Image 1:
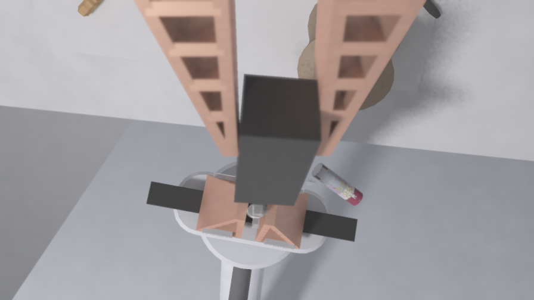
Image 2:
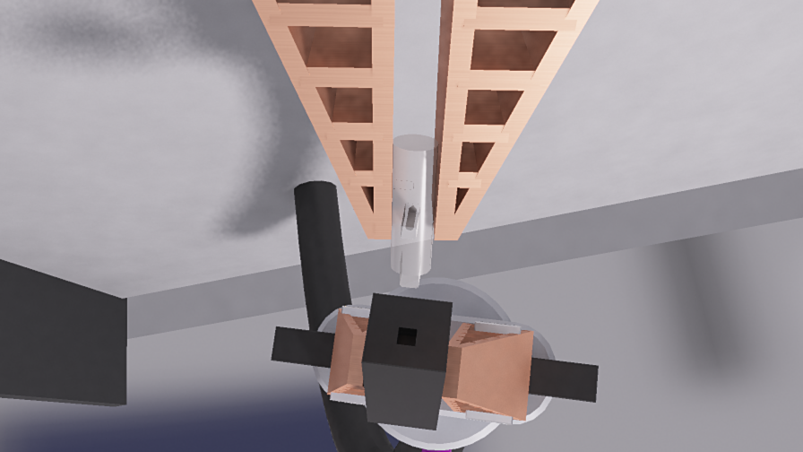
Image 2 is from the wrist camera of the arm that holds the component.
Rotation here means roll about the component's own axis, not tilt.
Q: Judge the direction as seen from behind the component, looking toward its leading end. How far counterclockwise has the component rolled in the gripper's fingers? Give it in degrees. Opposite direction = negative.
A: -7
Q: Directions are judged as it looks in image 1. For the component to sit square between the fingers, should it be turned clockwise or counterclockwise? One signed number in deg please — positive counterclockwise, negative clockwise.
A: -7
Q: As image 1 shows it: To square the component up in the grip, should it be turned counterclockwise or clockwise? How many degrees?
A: 7° clockwise
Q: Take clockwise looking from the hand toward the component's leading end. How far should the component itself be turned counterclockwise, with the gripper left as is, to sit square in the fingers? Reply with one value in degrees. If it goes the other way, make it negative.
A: 7
